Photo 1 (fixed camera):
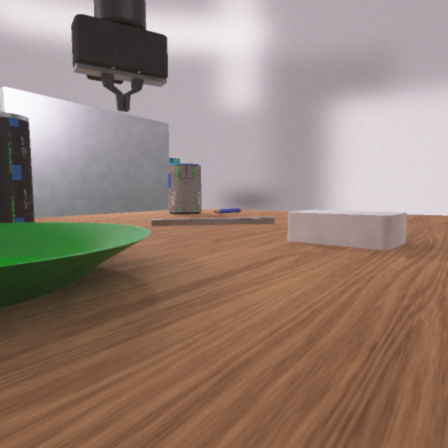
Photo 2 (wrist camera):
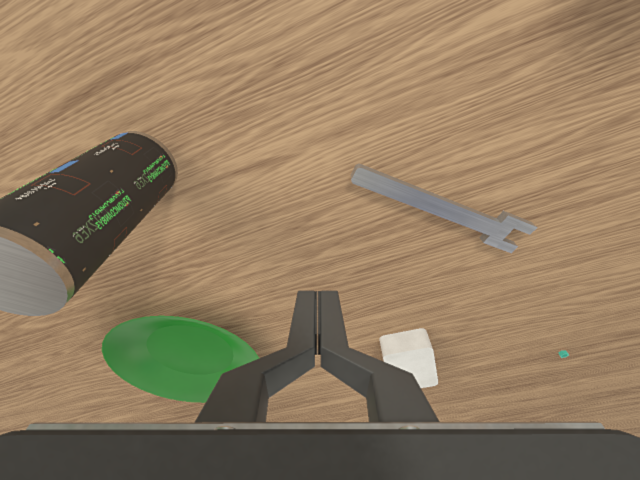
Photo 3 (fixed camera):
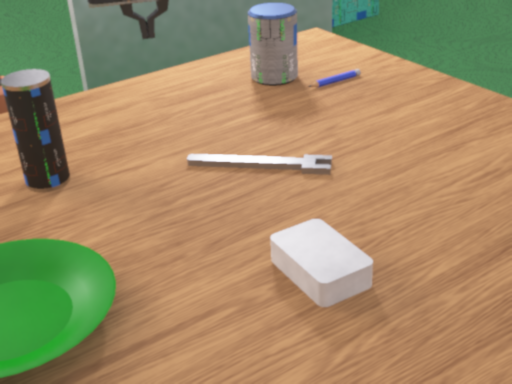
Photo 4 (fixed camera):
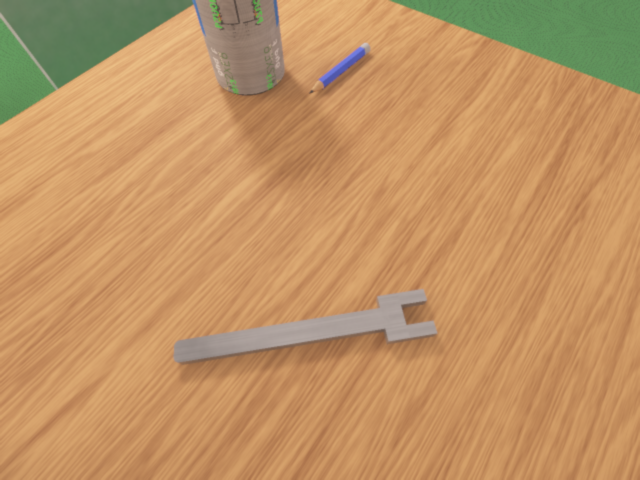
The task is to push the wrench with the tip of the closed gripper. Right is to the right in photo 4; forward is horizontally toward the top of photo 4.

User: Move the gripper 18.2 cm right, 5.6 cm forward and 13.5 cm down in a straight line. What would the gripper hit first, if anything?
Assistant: Nothing
